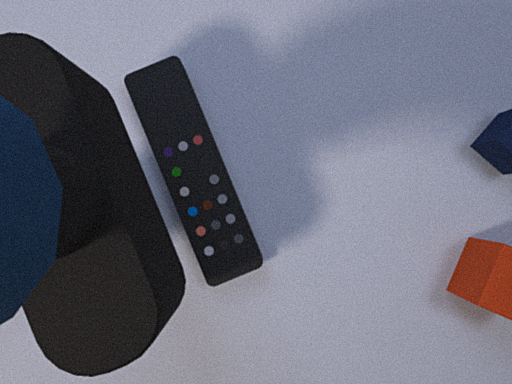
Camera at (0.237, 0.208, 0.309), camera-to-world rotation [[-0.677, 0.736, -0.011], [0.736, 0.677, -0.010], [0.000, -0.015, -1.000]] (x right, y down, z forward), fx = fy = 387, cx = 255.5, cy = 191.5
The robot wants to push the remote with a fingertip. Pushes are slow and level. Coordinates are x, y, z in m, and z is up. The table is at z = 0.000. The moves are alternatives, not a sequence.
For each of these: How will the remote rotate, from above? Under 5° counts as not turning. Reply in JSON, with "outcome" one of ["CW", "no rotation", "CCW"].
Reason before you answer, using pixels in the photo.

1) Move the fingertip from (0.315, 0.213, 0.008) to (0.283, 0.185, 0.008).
Center of mass: (195, 171)
Path: (191, 276) to (193, 221)
The line of the push goes through the center of mass.
The fingertip meets that side 66° from head-on, so it slides along it, and the force ends up right of the center of mass.
That turns it counterclockwise.
Answer: {"outcome": "CCW"}

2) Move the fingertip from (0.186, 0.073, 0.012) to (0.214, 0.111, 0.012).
Center of mass: (195, 171)
Path: (171, 30) to (182, 90)
Looking along the push, its line passes 0.002 m left of the center of mass.
That leaves almost no lever to turn it.
Answer: {"outcome": "no rotation"}

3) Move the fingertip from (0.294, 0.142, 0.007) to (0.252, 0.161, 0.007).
Center of mass: (195, 171)
Path: (143, 193) to (198, 171)
The line of the push goes through the center of mass.
That leaves almost no lever to turn it.
Answer: {"outcome": "no rotation"}

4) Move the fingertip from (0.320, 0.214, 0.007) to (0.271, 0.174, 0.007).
Center of mass: (195, 171)
Path: (189, 282) to (194, 201)
The line of the push goes through the center of mass.
The fingertip meets that side 64° from head-on, so it slides along it, and the force ends up right of the center of mass.
That turns it counterclockwise.
Answer: {"outcome": "CCW"}

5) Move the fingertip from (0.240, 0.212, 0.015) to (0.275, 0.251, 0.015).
Center of mass: (195, 171)
Path: (256, 204) to (263, 273)
Looking along the push, its line passes 0.044 m left of the center of mass.
The fingertip meets that side 74° from head-on, so it slides along it, and the force ends up near the center of mass.
Answer: {"outcome": "no rotation"}
